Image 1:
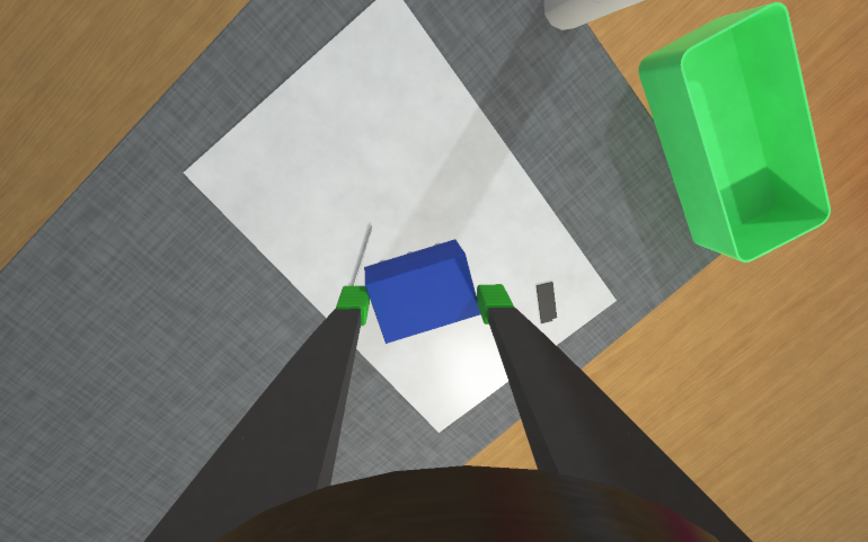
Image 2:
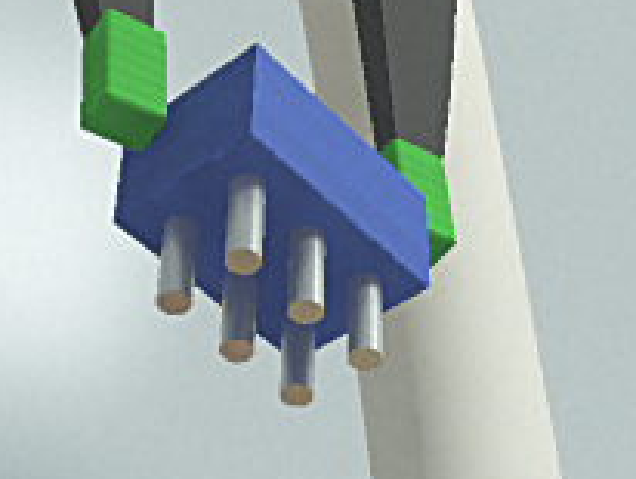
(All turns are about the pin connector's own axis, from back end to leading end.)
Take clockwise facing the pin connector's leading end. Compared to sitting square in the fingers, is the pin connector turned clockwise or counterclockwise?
Clockwise
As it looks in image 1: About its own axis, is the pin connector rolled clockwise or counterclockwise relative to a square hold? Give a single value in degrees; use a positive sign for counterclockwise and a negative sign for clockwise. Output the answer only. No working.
16
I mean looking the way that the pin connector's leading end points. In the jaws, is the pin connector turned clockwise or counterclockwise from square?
Counterclockwise
